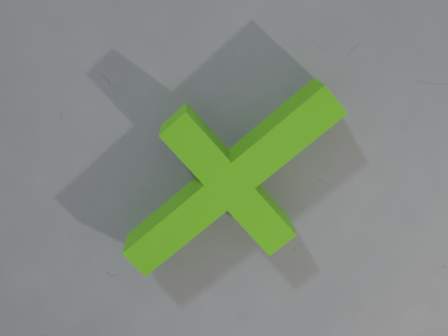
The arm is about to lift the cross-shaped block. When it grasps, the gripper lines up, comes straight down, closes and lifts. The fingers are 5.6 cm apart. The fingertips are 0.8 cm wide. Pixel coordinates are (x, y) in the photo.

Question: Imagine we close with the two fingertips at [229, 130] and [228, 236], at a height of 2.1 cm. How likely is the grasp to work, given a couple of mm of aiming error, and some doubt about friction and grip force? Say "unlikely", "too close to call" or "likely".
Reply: likely
